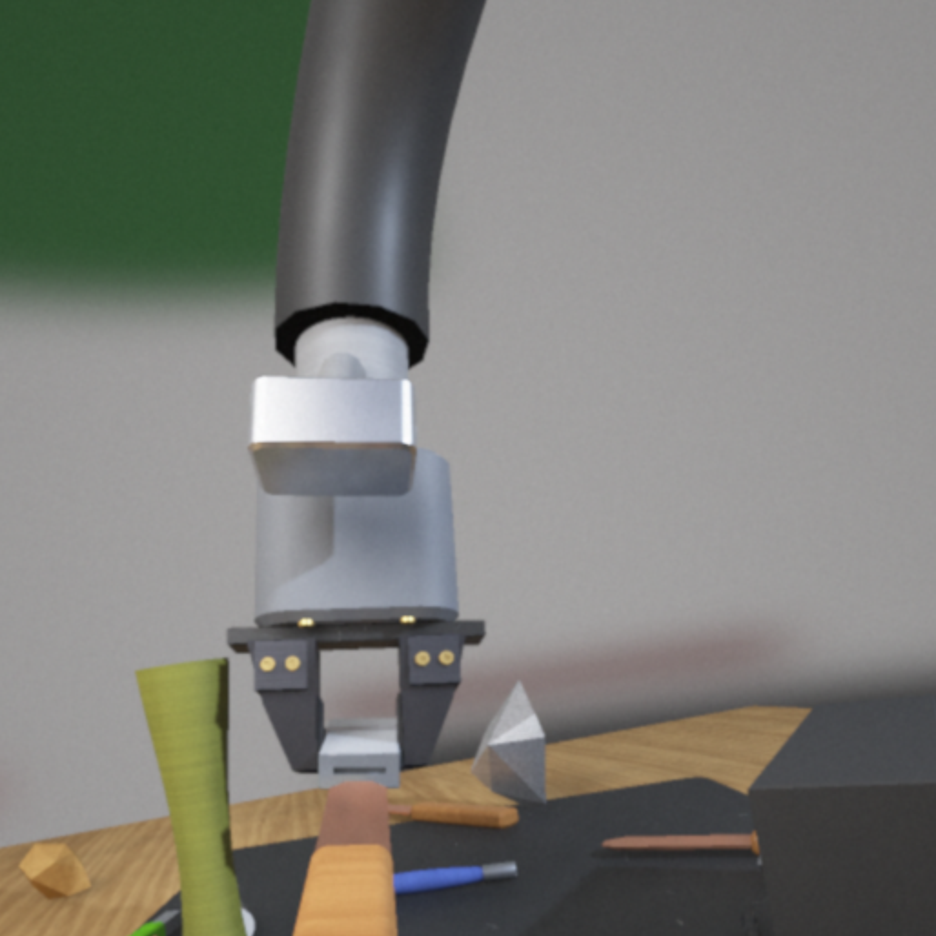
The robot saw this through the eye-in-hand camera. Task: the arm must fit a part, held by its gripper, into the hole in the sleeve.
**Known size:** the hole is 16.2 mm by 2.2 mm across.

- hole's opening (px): (359, 771)
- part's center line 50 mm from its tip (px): (353, 841)
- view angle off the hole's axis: 13°
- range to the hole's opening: 24.2 cm
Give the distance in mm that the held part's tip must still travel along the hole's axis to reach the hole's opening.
Hard to tell when looking along the axis: probably 14 to 39 mm. A side view would help.
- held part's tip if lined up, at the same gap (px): (357, 789)
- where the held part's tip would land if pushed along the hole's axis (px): (360, 765)
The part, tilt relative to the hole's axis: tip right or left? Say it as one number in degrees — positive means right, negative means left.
0
